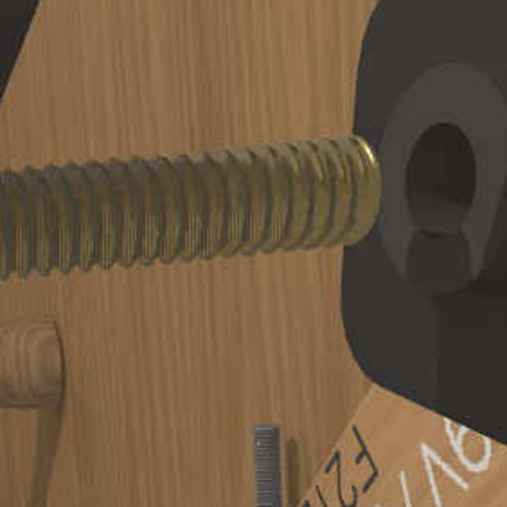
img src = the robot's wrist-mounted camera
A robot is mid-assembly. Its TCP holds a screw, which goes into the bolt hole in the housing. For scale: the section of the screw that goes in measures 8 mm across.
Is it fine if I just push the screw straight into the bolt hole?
Yes. It's lined up and straight, so slide it straight in.
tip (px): [353, 190]
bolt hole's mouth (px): [438, 181]
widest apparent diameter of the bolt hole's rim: 117 px
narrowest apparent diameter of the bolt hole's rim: 71 px
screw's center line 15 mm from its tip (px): [151, 210]
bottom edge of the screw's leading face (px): [353, 244]
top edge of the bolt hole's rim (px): [440, 122]
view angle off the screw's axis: 60°
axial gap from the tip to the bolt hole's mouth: 6.4 mm
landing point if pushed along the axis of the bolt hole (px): [439, 181]
